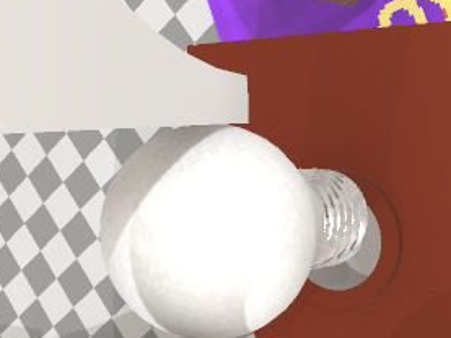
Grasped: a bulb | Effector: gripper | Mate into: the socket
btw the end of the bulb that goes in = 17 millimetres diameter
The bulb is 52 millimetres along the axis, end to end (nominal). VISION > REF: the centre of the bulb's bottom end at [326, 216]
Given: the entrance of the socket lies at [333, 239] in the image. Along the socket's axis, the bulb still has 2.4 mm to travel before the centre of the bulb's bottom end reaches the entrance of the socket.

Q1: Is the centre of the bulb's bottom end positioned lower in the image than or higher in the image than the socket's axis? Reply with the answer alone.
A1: Higher
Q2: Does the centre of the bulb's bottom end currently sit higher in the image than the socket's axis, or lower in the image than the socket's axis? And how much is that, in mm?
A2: Higher, 4 mm
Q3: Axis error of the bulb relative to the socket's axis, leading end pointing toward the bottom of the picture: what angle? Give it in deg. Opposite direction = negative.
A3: 1.4
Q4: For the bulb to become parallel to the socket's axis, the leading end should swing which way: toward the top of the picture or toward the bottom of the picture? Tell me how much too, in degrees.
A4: Up, 1.4°
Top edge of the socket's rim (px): [323, 189]
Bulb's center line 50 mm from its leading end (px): [150, 237]
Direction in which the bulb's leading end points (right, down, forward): [0.57, 0.01, 0.82]
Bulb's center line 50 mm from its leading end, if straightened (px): [151, 247]
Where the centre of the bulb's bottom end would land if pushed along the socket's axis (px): [332, 215]
